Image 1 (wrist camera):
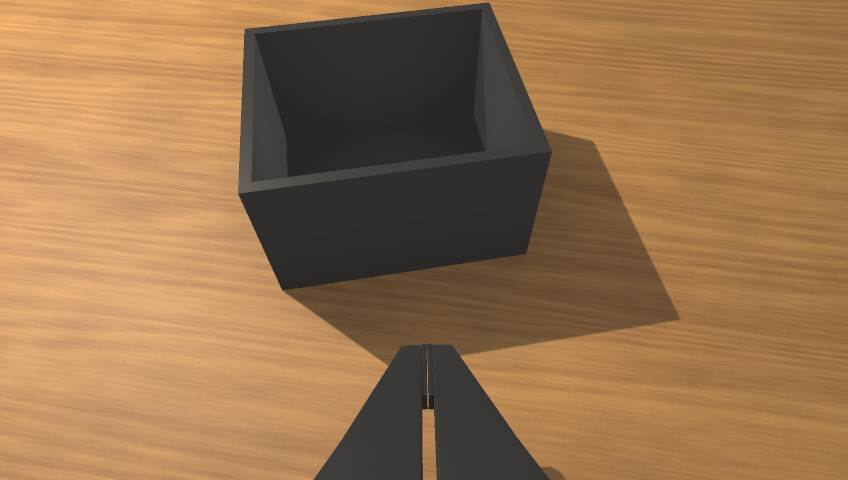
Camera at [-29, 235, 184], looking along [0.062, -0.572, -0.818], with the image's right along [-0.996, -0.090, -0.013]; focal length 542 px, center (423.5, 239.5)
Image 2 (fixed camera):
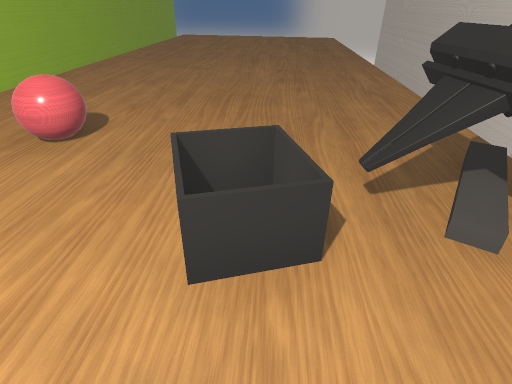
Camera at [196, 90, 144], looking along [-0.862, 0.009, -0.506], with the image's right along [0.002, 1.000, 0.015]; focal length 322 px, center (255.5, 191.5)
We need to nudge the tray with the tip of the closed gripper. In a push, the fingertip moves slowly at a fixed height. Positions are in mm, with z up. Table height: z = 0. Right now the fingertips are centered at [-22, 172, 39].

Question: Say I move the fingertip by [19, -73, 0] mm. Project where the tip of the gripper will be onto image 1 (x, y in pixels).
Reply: [393, 160]

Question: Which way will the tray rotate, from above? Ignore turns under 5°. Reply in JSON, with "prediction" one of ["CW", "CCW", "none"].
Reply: {"prediction": "none"}

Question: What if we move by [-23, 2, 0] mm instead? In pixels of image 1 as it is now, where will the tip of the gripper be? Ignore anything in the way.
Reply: [506, 362]
